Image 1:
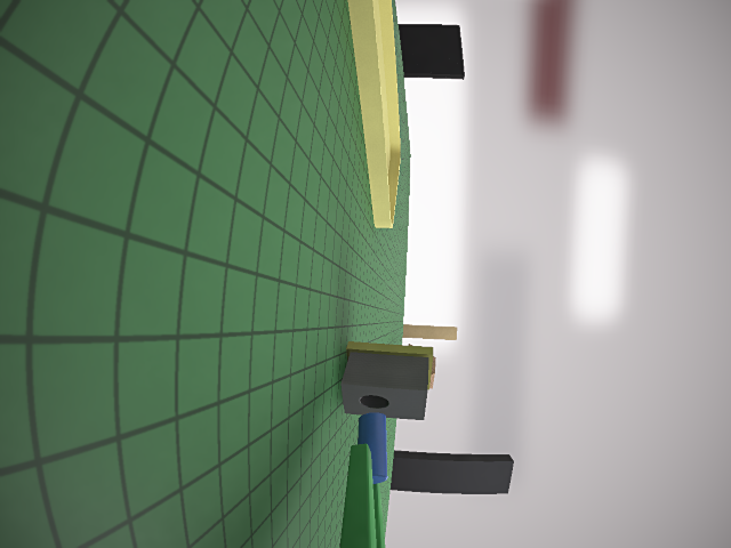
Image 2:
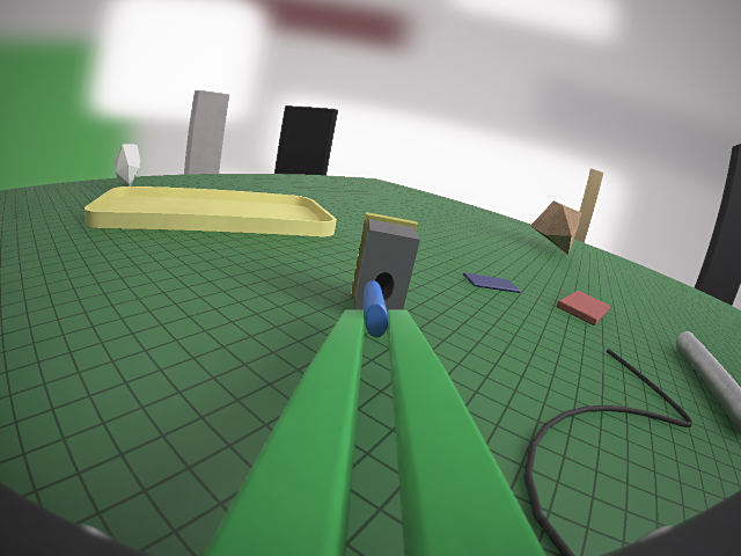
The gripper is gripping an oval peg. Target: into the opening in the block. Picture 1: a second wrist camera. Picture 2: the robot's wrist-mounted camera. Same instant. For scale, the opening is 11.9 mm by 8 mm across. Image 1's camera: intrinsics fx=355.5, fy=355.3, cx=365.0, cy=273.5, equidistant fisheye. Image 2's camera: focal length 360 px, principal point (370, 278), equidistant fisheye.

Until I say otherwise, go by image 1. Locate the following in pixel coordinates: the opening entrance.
(374, 402)
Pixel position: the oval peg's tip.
(372, 417)
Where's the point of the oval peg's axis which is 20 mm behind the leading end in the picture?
(371, 461)
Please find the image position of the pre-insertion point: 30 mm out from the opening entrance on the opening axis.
(361, 463)
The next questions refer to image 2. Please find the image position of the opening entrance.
(383, 287)
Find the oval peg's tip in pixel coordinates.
(372, 294)
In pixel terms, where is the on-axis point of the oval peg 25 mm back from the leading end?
(376, 318)
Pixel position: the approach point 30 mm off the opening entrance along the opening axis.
(387, 323)
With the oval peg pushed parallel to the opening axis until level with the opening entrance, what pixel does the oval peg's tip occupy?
(372, 282)
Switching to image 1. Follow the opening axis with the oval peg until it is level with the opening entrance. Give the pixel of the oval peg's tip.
(376, 395)
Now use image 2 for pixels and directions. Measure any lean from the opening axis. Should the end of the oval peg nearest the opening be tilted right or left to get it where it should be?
right
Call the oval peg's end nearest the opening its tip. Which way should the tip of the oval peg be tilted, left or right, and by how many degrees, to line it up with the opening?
Right, 2 degrees
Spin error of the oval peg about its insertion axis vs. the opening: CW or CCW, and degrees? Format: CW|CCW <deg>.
CCW 11
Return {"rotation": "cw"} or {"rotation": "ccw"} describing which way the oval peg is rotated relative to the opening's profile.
{"rotation": "ccw"}
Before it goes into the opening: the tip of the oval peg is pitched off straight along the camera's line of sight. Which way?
Away from the lens
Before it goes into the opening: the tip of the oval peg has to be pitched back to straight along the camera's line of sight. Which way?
Toward the lens
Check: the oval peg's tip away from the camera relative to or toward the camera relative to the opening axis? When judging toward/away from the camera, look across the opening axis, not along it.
toward
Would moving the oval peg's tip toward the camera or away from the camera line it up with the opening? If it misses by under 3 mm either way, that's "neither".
neither
